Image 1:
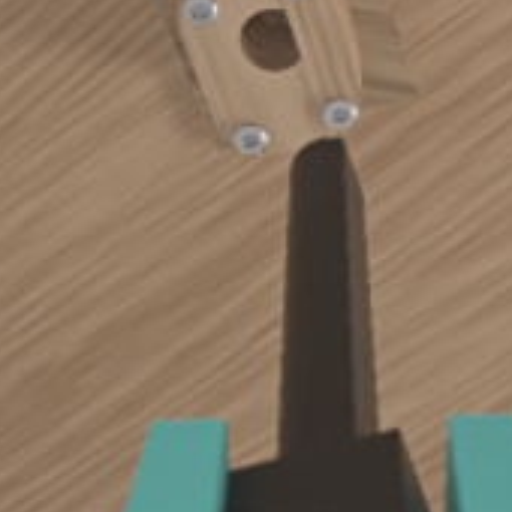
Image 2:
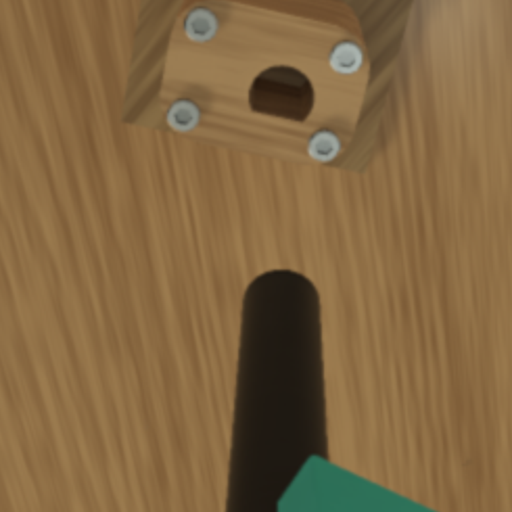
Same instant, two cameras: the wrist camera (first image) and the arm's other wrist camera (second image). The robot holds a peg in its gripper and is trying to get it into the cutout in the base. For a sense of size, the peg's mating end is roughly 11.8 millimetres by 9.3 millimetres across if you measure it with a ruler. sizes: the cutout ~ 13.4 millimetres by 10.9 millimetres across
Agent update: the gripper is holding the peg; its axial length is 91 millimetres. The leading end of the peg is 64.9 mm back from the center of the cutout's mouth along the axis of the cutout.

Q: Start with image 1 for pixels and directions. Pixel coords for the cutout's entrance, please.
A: (273, 40)

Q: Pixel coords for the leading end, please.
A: (331, 173)

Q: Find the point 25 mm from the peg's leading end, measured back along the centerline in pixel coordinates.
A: (333, 273)

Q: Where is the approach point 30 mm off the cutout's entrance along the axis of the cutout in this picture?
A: (266, 107)

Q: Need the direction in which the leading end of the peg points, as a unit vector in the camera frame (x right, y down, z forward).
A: [-0.02, -0.43, 0.90]

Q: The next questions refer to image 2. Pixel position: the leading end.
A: (281, 303)

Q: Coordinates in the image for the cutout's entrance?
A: (281, 97)

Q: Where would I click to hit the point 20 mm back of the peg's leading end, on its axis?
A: (280, 373)

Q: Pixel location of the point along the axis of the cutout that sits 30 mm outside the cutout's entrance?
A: (281, 148)

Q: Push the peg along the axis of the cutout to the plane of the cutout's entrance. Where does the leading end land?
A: (282, 156)

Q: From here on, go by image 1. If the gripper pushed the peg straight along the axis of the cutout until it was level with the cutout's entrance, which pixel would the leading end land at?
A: (328, 9)

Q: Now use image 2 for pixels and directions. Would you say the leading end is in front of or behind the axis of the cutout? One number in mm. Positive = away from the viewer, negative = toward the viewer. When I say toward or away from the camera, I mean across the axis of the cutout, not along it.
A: 13
